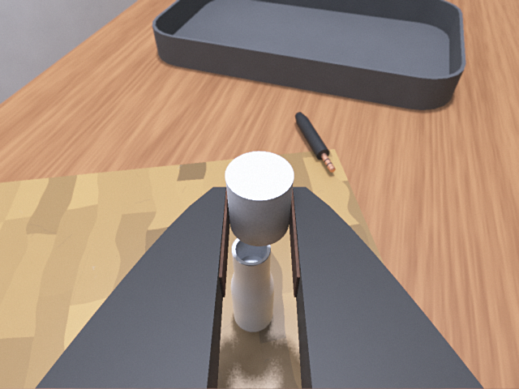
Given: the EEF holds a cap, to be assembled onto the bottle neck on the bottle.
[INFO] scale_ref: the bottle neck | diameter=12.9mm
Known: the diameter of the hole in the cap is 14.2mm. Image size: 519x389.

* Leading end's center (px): x=259, y=222
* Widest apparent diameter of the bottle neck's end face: 39 px
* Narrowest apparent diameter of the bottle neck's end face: 33 px
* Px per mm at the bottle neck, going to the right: 3.0
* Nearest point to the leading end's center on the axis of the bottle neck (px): x=250, y=213

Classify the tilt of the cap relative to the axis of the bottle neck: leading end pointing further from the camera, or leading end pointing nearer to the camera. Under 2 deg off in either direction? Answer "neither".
neither
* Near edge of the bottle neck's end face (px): x=251, y=265
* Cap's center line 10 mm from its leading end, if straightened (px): x=259, y=199

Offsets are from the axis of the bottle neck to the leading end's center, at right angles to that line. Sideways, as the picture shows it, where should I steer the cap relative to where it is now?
Further left
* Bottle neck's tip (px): x=251, y=248
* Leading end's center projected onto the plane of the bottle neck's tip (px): x=259, y=256

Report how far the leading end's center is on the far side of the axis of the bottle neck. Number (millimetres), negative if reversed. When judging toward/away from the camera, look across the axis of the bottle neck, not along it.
-3.3
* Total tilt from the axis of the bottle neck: 0.0 deg
